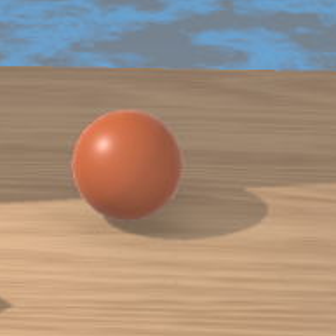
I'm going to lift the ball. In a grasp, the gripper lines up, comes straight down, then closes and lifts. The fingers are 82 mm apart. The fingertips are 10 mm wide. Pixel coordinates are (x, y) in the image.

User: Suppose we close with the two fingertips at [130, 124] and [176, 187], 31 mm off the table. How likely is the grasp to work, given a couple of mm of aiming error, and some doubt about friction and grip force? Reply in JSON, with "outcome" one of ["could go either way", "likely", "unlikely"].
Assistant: {"outcome": "could go either way"}
